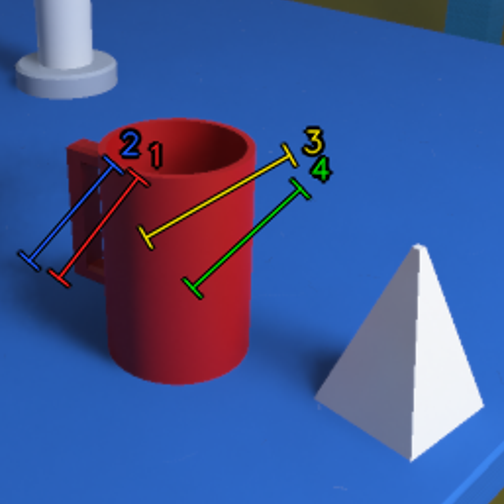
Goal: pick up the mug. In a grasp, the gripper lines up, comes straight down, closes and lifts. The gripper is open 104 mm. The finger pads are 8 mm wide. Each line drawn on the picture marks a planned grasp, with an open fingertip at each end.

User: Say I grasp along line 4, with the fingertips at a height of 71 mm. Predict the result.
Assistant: It slips out as the fingers close.
